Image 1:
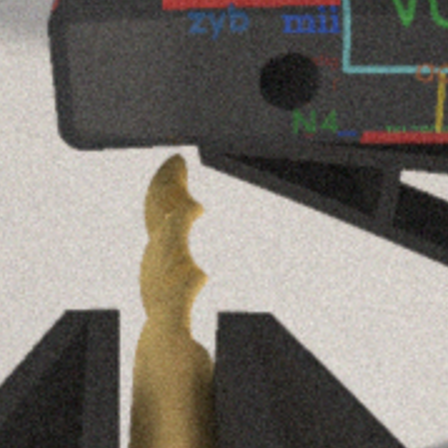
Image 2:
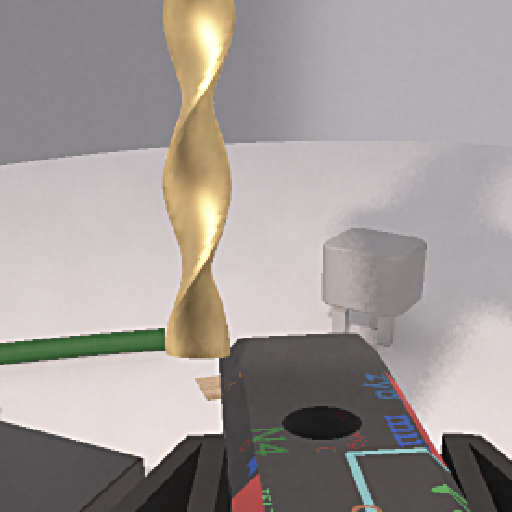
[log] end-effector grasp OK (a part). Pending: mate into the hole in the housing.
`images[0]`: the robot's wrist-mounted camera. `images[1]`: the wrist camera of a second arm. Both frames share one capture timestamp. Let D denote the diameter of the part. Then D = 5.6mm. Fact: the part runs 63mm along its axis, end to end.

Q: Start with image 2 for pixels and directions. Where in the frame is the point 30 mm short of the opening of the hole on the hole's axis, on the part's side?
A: [320, 6]
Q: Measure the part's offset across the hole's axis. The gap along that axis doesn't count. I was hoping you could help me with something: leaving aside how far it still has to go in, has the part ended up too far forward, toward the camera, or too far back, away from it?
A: back
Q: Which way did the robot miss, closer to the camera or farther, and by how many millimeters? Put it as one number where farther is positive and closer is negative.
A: +10.8 mm
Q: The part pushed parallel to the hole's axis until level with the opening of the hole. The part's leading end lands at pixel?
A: [199, 374]
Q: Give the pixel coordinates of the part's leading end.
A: [197, 354]
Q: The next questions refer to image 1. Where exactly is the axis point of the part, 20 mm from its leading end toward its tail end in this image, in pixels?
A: [174, 270]
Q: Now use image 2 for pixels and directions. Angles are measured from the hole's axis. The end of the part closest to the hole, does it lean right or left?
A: It leans left.
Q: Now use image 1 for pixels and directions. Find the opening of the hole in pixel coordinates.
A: [289, 81]
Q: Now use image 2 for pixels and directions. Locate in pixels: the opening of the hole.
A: [322, 422]
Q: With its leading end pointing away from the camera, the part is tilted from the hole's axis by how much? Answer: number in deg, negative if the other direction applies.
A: -2
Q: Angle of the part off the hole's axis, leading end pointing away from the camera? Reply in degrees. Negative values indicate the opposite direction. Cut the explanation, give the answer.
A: -2
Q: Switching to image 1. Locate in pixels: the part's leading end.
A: [174, 179]
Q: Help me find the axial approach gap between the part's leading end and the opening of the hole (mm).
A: 1.9
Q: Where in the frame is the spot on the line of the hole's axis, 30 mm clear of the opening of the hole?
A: [340, 222]
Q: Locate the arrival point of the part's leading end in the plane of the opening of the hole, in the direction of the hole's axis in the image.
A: [173, 171]
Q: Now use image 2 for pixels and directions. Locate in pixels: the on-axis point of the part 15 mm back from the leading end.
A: [197, 180]
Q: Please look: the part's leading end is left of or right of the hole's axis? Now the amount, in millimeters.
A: 9.7 mm left
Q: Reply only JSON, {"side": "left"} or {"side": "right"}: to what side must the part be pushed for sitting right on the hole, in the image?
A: {"side": "right"}
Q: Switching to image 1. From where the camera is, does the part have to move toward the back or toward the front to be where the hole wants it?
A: front
